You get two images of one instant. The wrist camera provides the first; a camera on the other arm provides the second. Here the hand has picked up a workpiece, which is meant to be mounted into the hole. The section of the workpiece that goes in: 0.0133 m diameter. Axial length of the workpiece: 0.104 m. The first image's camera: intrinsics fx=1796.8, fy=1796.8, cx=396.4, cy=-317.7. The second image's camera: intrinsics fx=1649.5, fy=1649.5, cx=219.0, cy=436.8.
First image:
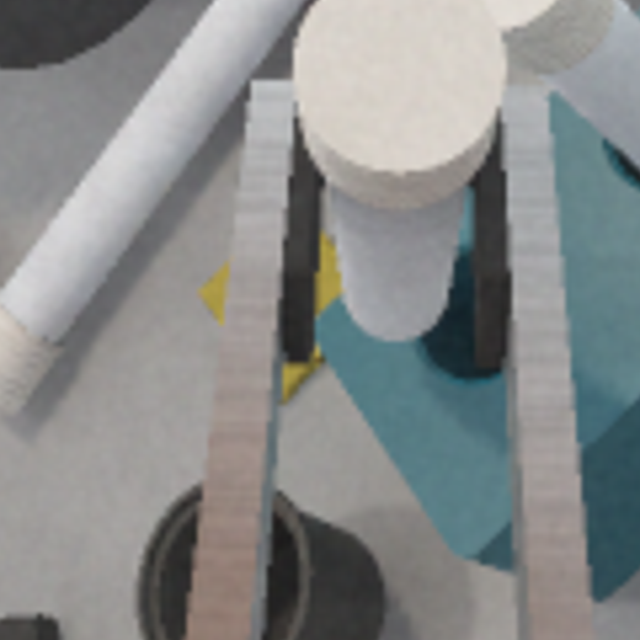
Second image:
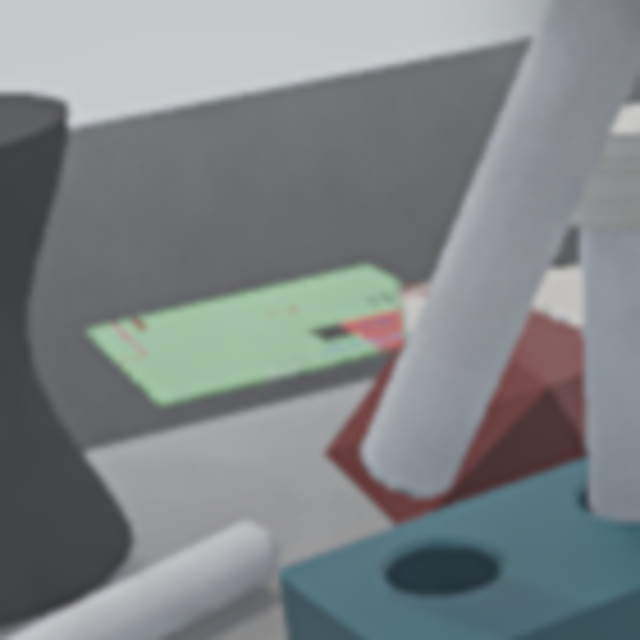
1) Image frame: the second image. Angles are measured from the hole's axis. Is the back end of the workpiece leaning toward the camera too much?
Yes

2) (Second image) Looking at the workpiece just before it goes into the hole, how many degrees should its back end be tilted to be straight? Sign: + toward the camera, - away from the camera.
-9°

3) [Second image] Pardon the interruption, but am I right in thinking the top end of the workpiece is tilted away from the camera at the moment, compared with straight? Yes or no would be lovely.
No

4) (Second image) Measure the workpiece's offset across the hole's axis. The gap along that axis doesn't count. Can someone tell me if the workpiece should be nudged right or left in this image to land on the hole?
It should be nudged right.

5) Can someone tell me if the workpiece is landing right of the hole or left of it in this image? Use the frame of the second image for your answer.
It's landing left of it.

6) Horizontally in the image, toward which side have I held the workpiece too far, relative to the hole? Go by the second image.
The left.

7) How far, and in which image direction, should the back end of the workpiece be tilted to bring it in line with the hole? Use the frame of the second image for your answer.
24° to the left

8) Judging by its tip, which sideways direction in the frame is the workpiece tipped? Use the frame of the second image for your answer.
Left
